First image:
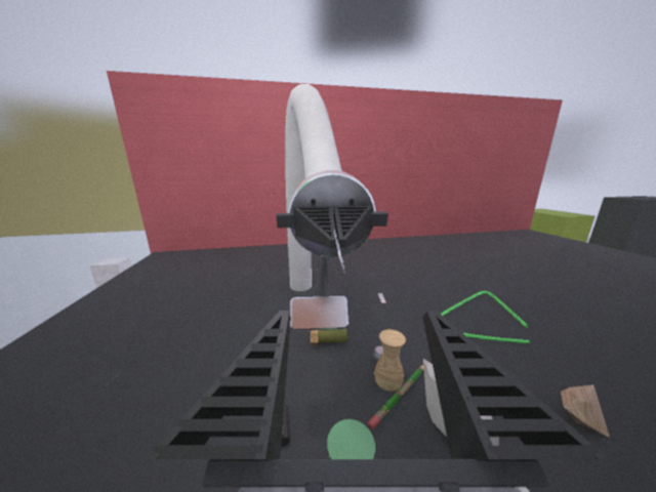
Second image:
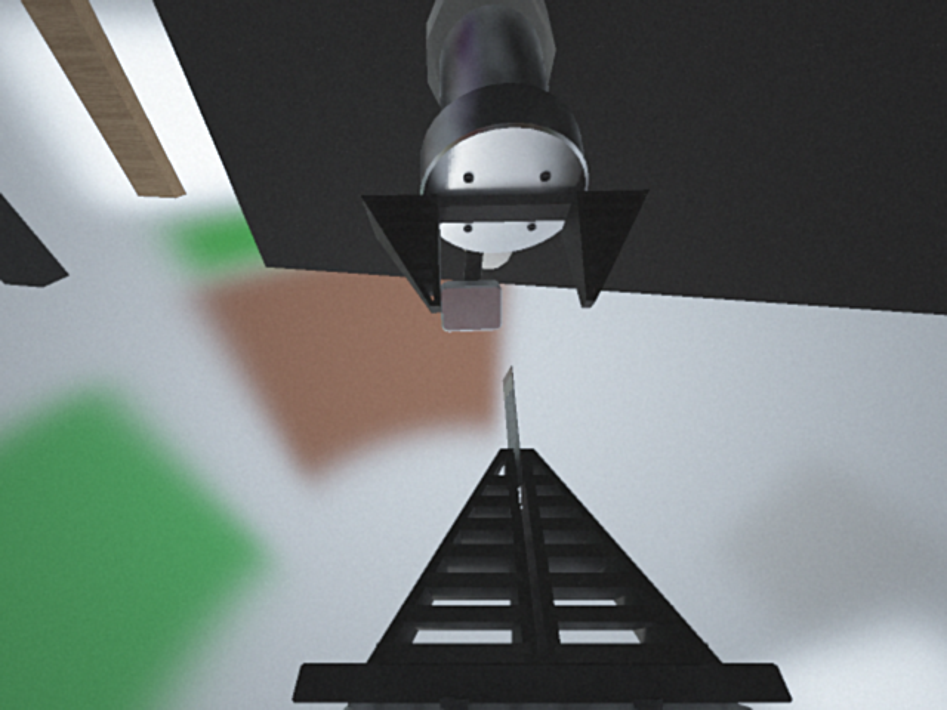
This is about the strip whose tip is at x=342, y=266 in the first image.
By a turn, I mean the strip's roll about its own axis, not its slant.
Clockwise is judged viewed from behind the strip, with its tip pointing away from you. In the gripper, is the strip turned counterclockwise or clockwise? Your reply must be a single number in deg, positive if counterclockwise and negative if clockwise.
-16.8
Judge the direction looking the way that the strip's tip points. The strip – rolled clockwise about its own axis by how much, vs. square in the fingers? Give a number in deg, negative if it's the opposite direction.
16.8
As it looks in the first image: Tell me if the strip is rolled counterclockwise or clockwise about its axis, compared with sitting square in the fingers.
counterclockwise
